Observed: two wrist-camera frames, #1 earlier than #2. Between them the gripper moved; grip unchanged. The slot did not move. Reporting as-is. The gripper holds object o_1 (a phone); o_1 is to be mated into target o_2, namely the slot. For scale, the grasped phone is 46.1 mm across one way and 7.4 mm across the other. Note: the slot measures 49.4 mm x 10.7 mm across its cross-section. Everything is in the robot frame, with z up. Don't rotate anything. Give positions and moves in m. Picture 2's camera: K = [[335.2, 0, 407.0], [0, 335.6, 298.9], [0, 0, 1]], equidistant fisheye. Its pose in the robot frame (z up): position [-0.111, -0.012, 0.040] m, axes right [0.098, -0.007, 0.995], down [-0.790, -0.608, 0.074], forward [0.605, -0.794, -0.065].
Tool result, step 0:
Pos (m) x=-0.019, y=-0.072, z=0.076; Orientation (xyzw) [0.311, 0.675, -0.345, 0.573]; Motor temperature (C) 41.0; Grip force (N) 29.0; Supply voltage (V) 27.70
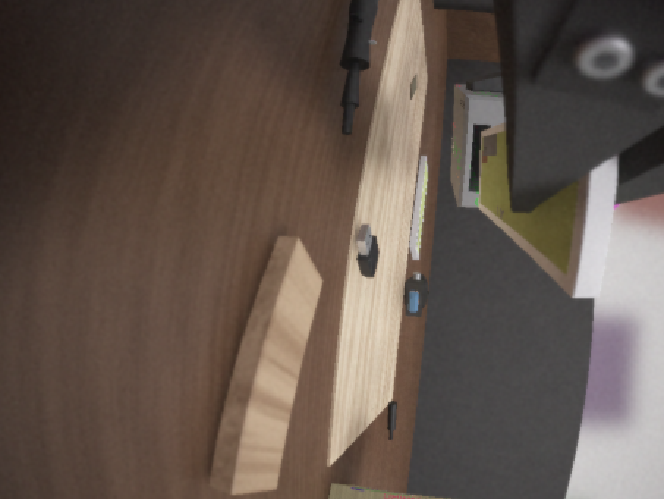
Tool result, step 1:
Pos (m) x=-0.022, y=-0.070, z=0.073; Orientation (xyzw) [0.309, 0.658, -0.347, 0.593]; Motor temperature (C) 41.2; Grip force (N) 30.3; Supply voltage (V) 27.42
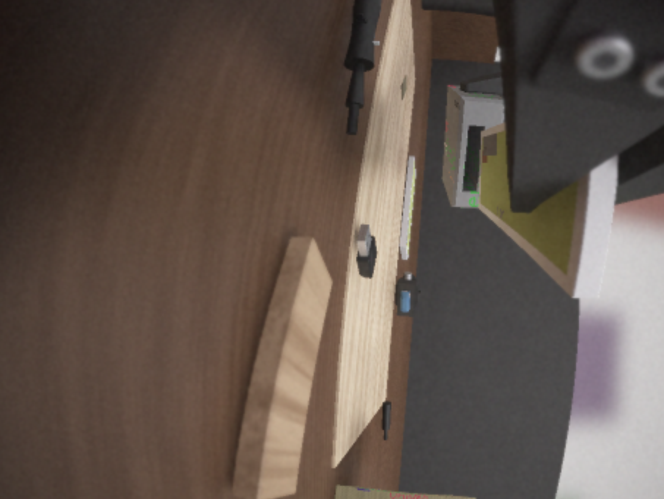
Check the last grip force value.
30.3 N
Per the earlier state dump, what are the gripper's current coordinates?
x=-0.022, y=-0.070, z=0.073
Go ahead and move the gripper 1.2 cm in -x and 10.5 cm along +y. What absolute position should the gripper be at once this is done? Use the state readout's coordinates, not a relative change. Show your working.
Now at x=-0.022, y=-0.070, z=0.073
Move by x=-0.012, y=0.105, z=0.000
x: -0.022 - 0.012 = -0.034
y: -0.070 + 0.105 = 0.035
z: 0.073 + 0.000 = 0.073
Answer: x=-0.034, y=0.035, z=0.073
